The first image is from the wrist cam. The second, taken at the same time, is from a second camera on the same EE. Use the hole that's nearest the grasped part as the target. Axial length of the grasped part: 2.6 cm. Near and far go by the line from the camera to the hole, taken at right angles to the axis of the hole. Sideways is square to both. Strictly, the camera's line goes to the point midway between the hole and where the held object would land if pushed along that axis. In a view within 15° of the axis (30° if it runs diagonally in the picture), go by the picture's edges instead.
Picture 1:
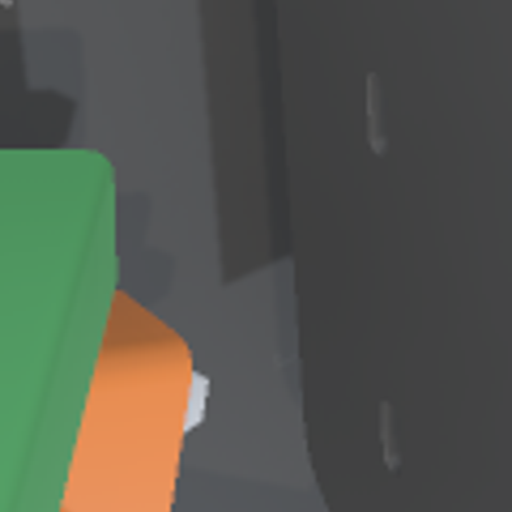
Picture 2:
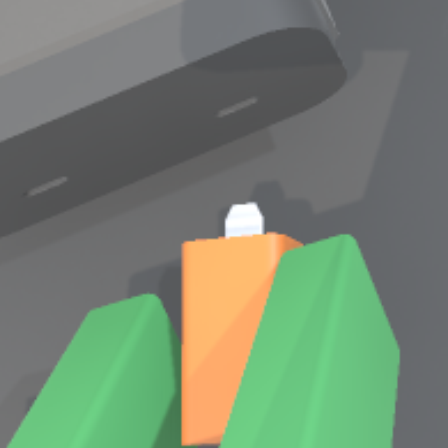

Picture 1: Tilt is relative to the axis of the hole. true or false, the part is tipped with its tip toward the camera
false

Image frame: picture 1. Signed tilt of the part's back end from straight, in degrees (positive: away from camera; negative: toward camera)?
-13°

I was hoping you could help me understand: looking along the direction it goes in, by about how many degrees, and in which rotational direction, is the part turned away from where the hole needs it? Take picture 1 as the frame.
6° counterclockwise

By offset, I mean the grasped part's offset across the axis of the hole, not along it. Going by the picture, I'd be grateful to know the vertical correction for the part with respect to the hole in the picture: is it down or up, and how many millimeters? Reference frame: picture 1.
Down, 7 mm

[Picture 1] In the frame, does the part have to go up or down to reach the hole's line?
It has to go down in the frame.

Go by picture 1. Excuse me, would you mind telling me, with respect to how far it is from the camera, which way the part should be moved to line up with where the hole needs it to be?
Nearer the camera

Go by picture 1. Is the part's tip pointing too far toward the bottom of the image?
Yes

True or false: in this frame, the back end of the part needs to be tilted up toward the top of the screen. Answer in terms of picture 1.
False
